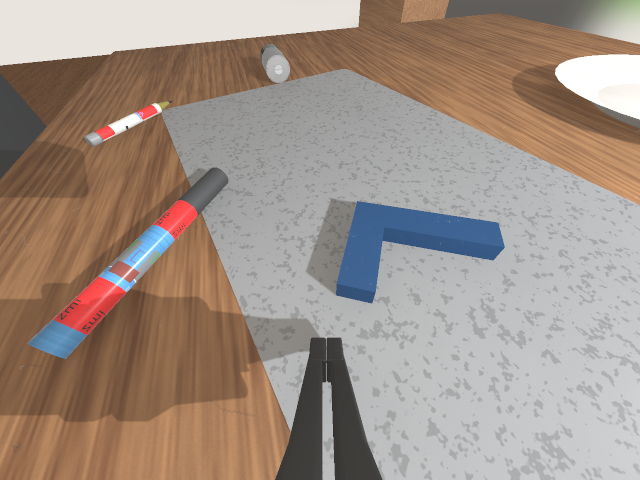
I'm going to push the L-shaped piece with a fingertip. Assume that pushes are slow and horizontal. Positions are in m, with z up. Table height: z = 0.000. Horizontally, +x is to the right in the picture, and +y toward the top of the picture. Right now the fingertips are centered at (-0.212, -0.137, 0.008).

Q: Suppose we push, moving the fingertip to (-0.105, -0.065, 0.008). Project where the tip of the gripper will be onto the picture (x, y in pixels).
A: (494, 227)

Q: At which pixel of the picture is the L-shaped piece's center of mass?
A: (402, 238)

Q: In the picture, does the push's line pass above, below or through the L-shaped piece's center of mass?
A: Below it

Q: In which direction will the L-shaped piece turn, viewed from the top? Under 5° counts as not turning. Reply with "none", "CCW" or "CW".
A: CCW
